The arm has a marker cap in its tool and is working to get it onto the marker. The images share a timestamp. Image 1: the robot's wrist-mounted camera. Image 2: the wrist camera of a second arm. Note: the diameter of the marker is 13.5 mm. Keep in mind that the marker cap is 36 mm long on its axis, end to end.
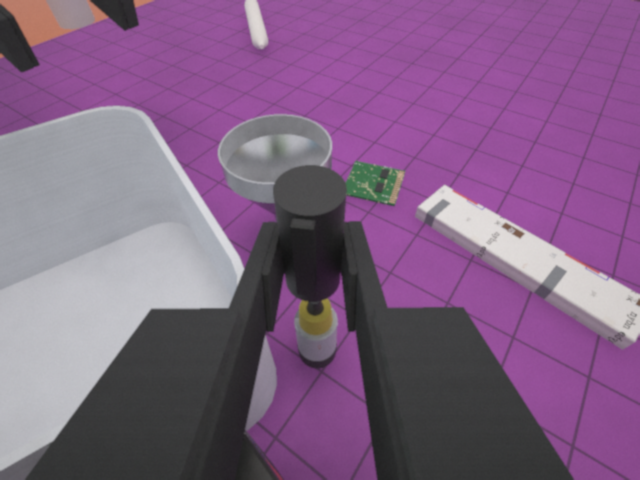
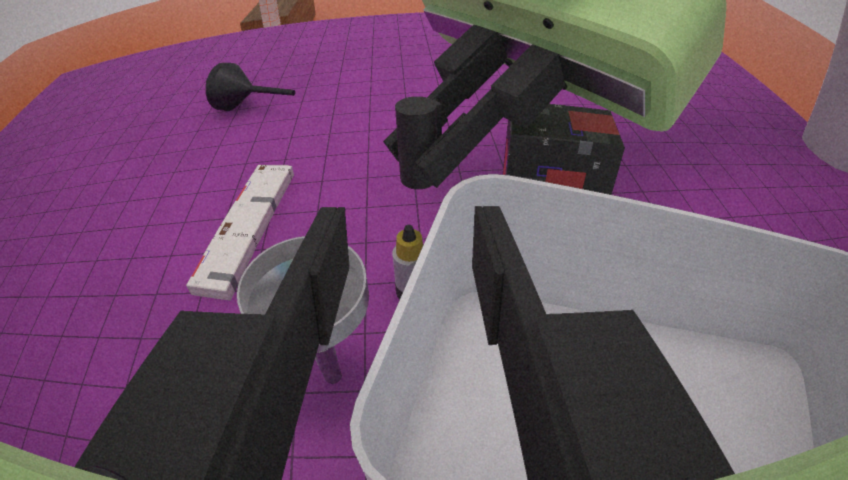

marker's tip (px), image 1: (314, 299)
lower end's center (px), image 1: (312, 278)
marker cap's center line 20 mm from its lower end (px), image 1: (311, 234)
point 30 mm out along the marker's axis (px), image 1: (312, 247)
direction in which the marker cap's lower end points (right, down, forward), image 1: [0.01, 0.62, 0.78]
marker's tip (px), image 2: (408, 227)
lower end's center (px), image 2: (418, 178)
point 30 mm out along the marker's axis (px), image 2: (405, 174)
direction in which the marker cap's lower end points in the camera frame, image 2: [0.04, 0.72, 0.69]
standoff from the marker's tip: 24 mm
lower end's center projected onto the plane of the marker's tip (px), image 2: (420, 220)
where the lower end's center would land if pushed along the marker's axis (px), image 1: (315, 317)
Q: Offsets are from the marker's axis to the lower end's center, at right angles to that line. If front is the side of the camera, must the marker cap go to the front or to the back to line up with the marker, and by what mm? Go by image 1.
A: To the back, 7 mm.
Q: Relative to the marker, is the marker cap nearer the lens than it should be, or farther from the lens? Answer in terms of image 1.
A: Nearer
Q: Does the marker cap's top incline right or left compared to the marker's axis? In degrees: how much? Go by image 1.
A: 1° right
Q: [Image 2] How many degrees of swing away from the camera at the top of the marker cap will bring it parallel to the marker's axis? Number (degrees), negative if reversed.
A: -1
